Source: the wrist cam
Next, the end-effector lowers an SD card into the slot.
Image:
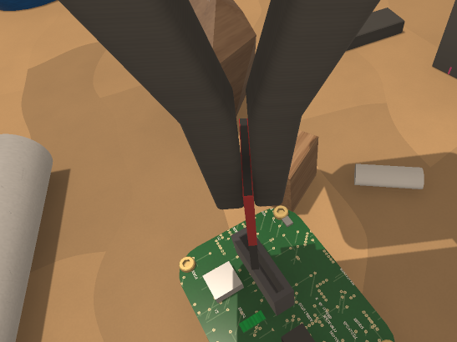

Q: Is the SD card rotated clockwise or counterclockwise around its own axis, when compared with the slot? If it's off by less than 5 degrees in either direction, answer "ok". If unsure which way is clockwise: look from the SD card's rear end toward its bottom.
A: Clockwise

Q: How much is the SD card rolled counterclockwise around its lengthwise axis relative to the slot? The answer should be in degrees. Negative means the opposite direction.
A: -26

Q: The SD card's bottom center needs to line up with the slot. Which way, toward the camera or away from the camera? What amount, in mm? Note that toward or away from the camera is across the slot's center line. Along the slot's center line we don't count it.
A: Toward, 0.8 mm

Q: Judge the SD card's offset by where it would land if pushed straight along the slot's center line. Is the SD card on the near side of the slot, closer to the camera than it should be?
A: No

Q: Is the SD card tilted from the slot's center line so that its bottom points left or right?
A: Left
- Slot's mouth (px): (260, 261)
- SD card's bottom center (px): (252, 233)
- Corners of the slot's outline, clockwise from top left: (239, 237), (246, 233), (283, 288), (276, 292)
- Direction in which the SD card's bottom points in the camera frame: [0.00, 0.57, 0.82]
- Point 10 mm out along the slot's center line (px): (257, 247)
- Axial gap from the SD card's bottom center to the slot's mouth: 17.6 mm
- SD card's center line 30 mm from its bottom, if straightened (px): (236, 164)
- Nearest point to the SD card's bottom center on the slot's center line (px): (254, 235)
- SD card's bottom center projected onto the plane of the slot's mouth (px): (259, 259)
